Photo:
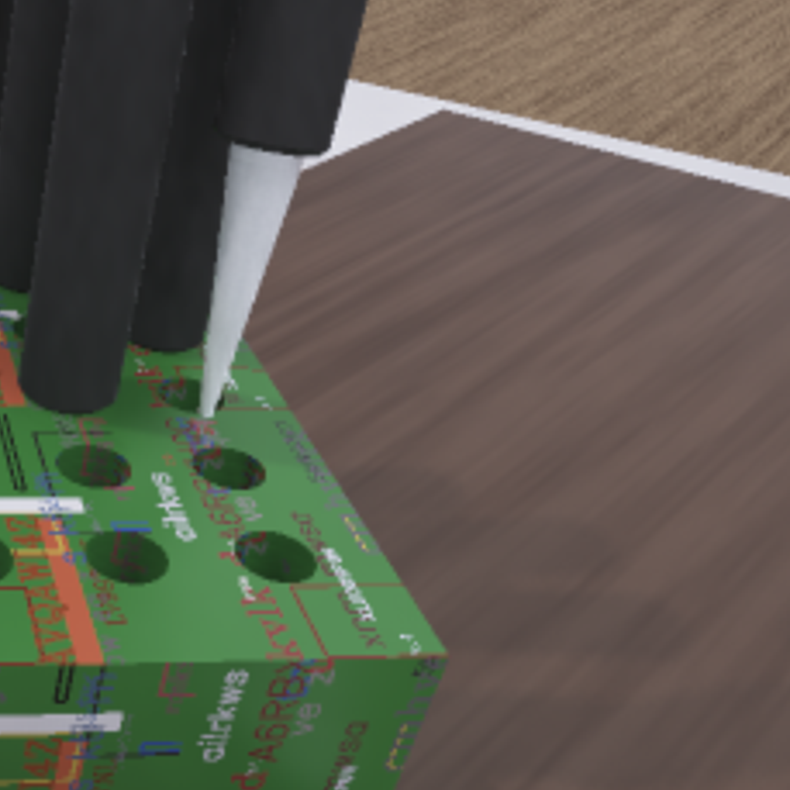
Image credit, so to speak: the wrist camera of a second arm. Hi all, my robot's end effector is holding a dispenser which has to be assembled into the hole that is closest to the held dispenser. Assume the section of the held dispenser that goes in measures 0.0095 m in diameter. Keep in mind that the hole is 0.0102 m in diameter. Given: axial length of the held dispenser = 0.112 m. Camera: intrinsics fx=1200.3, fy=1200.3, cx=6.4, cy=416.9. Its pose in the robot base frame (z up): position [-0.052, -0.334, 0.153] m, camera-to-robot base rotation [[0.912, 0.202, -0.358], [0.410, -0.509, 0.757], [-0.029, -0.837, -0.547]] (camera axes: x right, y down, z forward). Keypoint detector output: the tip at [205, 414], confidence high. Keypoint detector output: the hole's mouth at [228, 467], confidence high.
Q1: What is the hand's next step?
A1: Swing the dispenser's rear end 11° towards the camera, pivoting on its tip. Shift the dispenser 0.48 cm right and 0.27 cm towards the camera. Then push it straight in.

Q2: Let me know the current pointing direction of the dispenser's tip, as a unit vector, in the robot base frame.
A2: [-0.09, -0.26, -0.96]

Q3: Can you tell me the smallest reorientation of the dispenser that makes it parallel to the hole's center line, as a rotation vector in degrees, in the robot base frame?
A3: [10, 2, -1]

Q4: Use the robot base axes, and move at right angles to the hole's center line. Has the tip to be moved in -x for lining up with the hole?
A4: no

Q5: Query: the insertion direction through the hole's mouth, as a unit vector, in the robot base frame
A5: [-0.12, -0.08, -0.99]

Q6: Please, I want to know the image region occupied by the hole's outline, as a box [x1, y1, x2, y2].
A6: [191, 447, 266, 489]

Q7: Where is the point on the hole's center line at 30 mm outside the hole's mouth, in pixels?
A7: [281, 266]

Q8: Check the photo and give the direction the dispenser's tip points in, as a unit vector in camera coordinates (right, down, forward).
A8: [-0.16, 0.92, 0.36]

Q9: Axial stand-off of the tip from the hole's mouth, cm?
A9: 0.57 cm

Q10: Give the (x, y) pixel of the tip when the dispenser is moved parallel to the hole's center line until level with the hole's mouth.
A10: [197, 449]
